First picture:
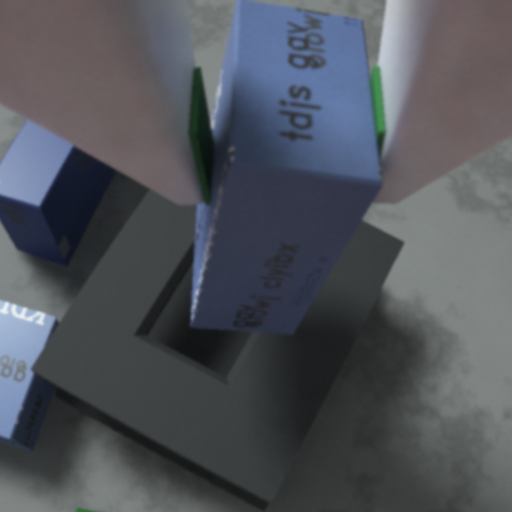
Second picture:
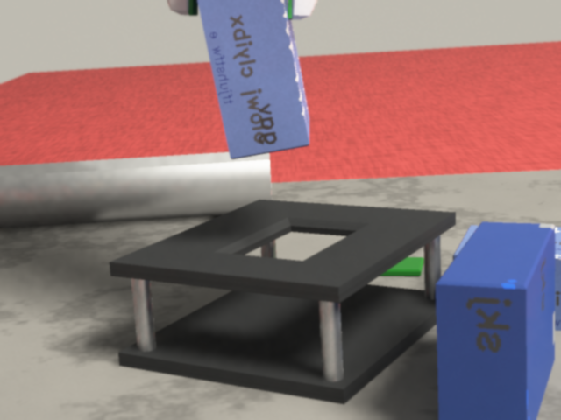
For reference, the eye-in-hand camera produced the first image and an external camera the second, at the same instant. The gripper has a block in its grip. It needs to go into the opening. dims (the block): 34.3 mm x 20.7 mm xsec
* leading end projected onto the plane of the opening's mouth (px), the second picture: [278, 235]

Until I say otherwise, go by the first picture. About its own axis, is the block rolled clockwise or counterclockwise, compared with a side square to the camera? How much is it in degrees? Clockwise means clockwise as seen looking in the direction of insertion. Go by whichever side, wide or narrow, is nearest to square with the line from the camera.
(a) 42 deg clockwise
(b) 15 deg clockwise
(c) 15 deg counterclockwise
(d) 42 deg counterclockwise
c
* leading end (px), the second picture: [272, 139]
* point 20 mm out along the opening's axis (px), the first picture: [221, 257]
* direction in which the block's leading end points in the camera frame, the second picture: [0.19, 0.95, 0.26]
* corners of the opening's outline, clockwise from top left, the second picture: [223, 250], [290, 219], [360, 224], [299, 258]
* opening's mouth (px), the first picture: [221, 292]
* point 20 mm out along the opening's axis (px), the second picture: [290, 166]
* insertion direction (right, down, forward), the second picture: [0.06, 0.97, 0.22]
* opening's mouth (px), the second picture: [294, 237]

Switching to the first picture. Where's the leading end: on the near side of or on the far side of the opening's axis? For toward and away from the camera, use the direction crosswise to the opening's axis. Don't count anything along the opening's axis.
near side

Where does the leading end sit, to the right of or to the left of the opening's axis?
right

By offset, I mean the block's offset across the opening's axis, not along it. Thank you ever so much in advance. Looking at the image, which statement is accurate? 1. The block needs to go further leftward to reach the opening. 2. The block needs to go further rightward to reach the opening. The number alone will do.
1
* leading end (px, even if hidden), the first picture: [243, 257]
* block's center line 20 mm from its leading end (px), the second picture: [258, 67]
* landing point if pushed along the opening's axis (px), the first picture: [239, 305]

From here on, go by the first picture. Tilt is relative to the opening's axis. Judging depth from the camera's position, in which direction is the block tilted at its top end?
Away from the camera's position

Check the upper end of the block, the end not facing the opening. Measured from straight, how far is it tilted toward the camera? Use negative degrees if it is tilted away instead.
-3°
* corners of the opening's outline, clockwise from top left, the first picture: [217, 218], [294, 256], [226, 375], [144, 332]
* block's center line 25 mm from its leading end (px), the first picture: [265, 191]
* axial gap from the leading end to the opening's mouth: 27 mm

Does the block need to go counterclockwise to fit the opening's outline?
No

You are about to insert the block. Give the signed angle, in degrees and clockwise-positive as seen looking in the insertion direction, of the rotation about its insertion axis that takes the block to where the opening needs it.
+28°

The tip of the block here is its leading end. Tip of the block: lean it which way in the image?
Right

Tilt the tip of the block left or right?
Right

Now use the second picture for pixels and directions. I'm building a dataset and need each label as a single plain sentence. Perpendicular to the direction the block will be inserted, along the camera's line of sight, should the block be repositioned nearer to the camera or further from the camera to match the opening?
It should be repositioned nearer to the camera.
